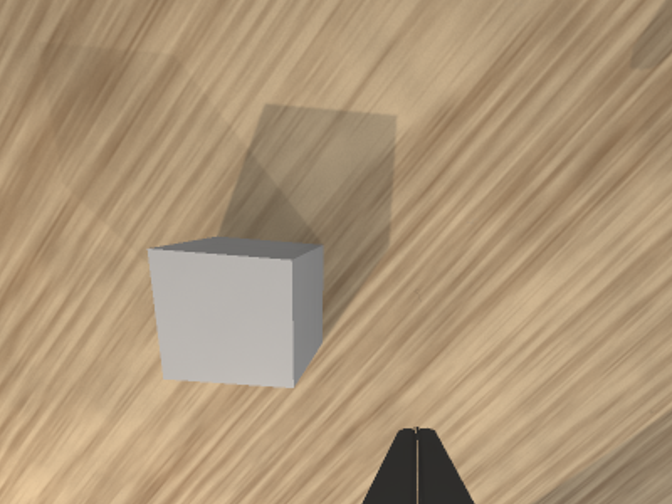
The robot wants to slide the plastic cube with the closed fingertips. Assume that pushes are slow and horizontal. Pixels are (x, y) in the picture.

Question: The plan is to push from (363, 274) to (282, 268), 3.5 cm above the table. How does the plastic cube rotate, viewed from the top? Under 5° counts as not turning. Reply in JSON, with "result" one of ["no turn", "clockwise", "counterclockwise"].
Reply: {"result": "counterclockwise"}
